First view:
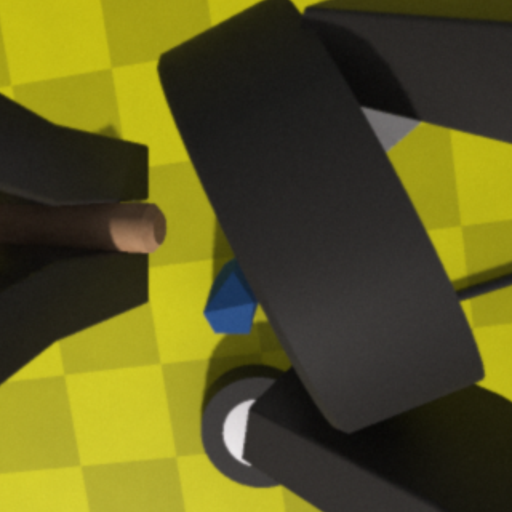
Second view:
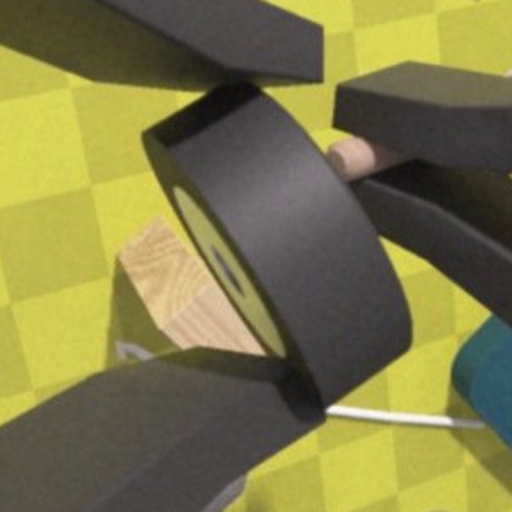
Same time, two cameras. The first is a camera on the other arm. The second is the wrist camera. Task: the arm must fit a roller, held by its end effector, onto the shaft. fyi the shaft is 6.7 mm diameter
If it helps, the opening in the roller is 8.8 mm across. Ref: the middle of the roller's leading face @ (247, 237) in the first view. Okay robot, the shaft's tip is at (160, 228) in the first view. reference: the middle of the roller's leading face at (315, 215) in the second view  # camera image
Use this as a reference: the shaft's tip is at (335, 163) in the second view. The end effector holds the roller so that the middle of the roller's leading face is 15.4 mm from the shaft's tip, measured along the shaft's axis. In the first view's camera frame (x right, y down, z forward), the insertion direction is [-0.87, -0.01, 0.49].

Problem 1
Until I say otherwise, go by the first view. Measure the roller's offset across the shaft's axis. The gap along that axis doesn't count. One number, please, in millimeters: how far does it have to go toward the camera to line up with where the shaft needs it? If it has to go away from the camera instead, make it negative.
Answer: -11 mm
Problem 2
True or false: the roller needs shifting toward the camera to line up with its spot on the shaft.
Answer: False
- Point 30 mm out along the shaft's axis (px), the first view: (400, 238)
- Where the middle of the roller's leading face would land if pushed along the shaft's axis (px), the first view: (123, 231)
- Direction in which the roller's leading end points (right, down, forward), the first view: [-0.87, 0.44, 0.21]
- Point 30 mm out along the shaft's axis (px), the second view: (186, 210)
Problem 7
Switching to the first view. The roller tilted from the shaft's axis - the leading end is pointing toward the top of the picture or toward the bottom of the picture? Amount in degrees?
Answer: 28° down
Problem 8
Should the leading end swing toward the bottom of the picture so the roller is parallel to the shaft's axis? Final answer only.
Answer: No
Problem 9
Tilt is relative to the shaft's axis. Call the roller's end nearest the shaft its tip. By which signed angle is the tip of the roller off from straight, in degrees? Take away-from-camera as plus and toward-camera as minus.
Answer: -13°
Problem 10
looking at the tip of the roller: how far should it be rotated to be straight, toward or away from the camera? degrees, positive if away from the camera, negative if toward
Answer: +13°
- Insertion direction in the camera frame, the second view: [0.74, -0.22, 0.63]
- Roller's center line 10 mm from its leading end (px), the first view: (331, 198)
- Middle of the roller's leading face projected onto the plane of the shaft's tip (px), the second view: (386, 189)
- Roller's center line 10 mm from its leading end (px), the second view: (256, 253)
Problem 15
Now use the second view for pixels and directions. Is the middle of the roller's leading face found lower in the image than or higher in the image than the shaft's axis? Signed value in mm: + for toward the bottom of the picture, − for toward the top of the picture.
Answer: 6
